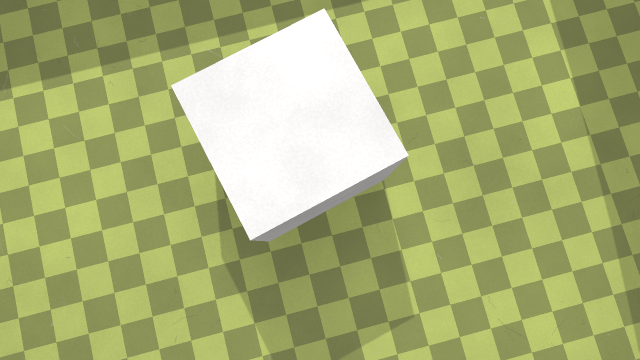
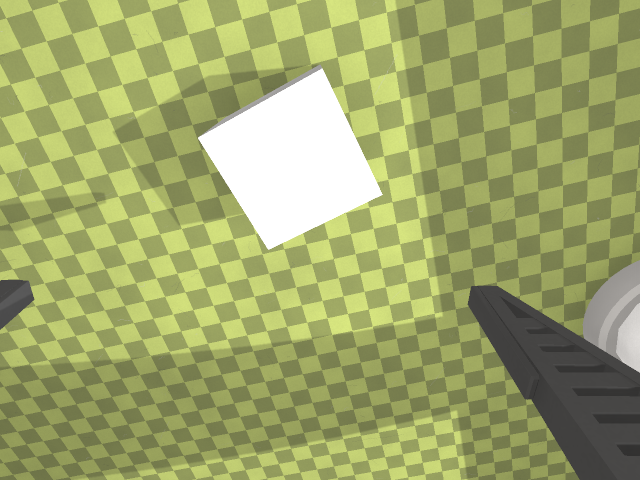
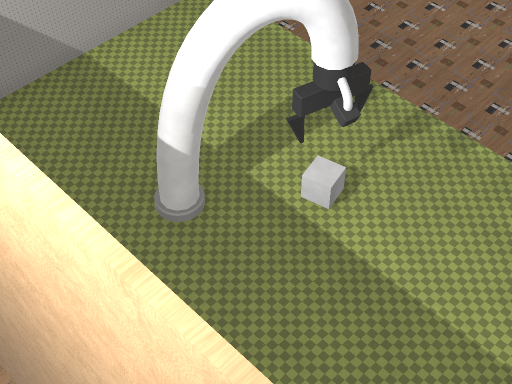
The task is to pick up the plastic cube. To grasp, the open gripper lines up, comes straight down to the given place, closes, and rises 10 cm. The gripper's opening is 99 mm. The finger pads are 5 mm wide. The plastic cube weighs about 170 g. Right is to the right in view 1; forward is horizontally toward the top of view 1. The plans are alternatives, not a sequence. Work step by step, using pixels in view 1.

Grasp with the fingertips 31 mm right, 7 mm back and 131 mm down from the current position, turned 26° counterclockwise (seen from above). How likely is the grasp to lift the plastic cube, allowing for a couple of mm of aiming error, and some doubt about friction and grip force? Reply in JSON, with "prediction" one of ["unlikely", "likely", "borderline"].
Open fingertips: (331, 69) and (440, 287)
Their height above the table: 19 mm
Way in: a finger hits the plastic cube at (332, 23).
Answer: {"prediction": "unlikely"}

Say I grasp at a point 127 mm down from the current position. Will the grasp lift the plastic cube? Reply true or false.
Open fingertips: (306, 281) and (308, 37)
Their height above the table: 23 mm
Way in: clear.
The fingers overlap it by 34 mm from their tips.
Width at the pads: 65 mm
Once gripped, the pads press on it about 25° from head-on.
Weight: about 170 g
Center of mass: (293, 139), 6 mm horizontally from the middle of where it's gripped
The pads can hold that.
Answer: true

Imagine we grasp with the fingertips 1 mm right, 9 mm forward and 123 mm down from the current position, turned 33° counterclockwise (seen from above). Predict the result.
Open fingertips: (245, 28) and (379, 237)
Their height above the table: 27 mm
Way in: clear.
The fingers overlap it by 30 mm from their tips.
Width at the pads: 57 mm
Once gripped, the pads press on it head-on.
Weight: about 170 g
Center of mass: (293, 139), 8 mm horizontally from the middle of where it's gripped
The pads can hold that.
Answer: It's held firmly, and lifts cleanly.
